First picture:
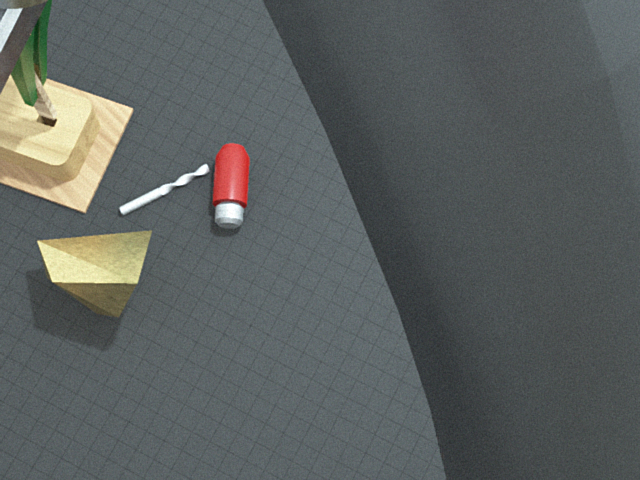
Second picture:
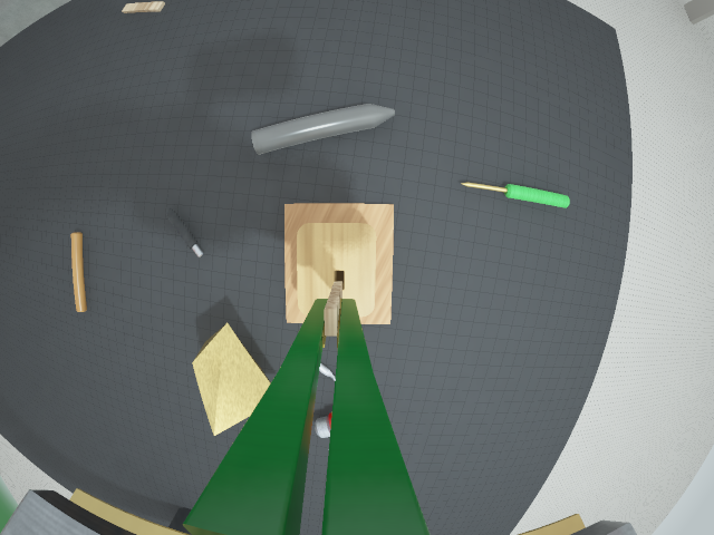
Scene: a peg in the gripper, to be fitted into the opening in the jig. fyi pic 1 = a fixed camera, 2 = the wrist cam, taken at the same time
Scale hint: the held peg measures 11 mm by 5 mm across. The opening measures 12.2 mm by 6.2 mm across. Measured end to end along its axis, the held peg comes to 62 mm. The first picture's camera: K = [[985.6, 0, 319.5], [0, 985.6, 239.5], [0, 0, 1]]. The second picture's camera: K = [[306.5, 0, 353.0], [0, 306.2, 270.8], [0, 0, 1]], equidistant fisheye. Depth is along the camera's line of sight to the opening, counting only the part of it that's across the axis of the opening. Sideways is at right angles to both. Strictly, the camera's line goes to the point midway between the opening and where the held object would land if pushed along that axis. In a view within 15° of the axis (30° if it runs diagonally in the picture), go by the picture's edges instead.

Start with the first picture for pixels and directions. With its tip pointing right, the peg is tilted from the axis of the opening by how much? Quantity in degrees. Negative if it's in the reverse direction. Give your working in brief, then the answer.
Tip at (48, 113)
20 mm back along its center line: (39, 99)
If it were straight, that would be at (39, 99)
The difference has a component of 0.0 px right
At about 1.7 px/mm, that's 0.0 / 1.7 = 0.0 mm
Its rear end leans asin(0.0 / 20) = 0° that way
So: 0
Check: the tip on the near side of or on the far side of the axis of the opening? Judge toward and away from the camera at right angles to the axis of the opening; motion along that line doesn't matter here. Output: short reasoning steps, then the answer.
Tip at (48, 113), opening at (46, 119)
Gap along the axis ≈ 11.5 mm
Pushed straight in, it lands at (52, 121)
Its miss has a component of 4.4 px to the near side
Scale that way ≈ 1.44 px/mm
Offset = 4.4 / 1.44 = 3.1 mm
So: near side
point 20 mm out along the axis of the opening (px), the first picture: (38, 105)
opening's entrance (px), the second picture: (339, 280)
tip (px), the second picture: (338, 290)
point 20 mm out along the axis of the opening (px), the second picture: (337, 286)
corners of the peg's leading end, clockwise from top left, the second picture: (334, 281), (342, 281), (342, 299), (334, 299)
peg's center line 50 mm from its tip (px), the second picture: (332, 314)
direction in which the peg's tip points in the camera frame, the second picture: [0.00, -0.14, 0.99]
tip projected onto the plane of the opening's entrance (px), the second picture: (339, 286)
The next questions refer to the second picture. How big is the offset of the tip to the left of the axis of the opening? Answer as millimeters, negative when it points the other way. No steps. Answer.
-0.1
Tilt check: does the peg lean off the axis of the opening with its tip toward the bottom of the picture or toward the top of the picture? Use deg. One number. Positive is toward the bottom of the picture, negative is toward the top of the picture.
0
